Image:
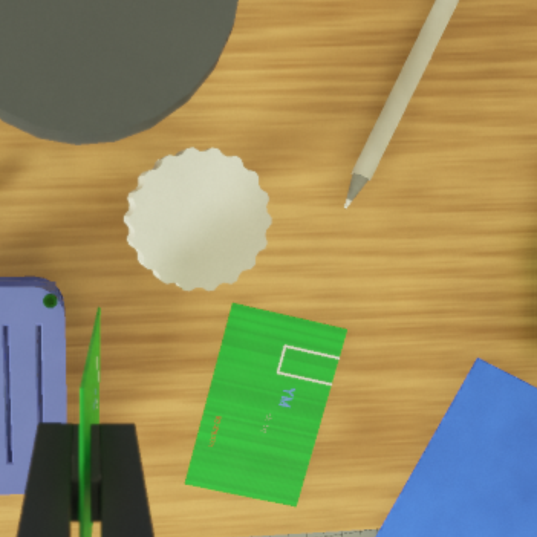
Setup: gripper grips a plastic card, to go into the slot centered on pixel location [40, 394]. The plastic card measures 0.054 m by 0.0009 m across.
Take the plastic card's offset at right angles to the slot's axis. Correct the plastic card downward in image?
Yes
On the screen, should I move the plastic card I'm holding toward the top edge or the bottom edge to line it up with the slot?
bottom
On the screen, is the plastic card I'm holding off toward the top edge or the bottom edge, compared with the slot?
top
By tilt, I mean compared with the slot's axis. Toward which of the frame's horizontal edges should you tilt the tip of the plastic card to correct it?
Toward the bottom edge
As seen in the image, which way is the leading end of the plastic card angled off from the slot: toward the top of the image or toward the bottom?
top
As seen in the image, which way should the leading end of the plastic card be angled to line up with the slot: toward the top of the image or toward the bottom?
bottom
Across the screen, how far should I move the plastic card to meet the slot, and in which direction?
20.4 mm to the left
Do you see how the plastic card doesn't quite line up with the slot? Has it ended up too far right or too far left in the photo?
It's ended up too far right.
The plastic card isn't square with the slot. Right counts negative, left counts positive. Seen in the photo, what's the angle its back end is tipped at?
5°
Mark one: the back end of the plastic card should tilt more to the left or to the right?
right
